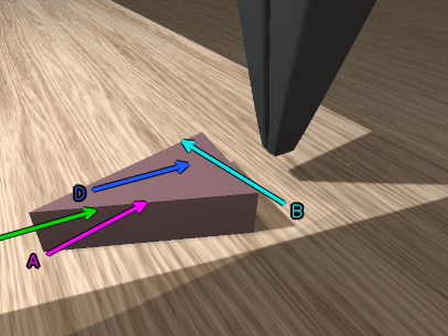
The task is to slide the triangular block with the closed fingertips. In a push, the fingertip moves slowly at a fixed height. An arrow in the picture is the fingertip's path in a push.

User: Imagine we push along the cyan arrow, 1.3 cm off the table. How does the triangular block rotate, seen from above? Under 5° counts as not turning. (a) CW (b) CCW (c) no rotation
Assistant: b
